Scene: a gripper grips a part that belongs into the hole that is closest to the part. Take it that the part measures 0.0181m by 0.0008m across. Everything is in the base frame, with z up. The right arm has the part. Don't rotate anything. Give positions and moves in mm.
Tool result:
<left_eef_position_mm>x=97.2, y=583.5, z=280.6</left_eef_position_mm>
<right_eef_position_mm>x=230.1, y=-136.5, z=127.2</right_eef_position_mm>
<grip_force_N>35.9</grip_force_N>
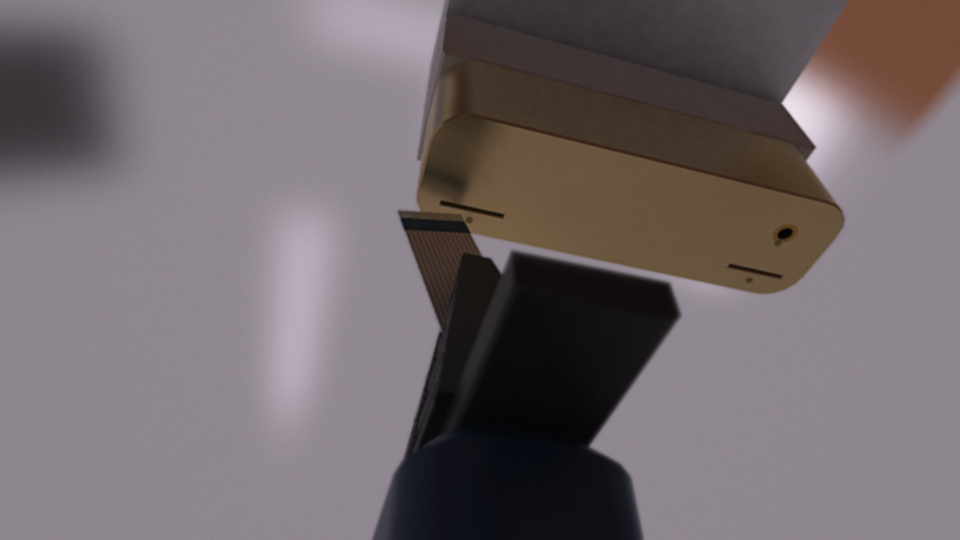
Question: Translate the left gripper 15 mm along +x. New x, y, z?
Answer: x=112.2, y=583.5, z=280.6
